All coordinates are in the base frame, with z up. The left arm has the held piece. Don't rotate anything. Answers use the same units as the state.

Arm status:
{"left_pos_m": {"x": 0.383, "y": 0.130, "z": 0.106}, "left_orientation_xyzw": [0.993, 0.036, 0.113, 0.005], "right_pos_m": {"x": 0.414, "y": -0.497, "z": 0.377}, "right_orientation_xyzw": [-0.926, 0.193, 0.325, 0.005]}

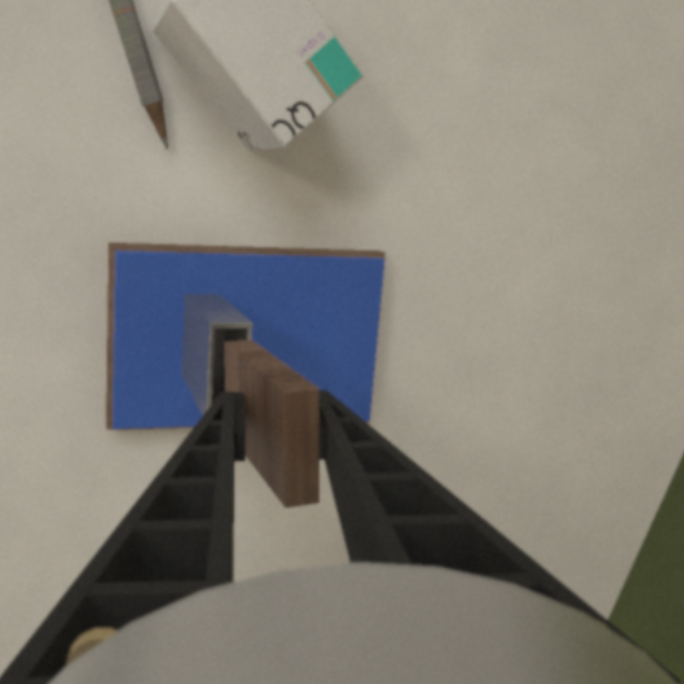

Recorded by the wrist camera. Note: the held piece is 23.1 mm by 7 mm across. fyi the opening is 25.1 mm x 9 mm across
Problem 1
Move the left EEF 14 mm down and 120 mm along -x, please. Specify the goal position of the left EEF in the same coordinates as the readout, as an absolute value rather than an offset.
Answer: {"x": 0.263, "y": 0.130, "z": 0.092}
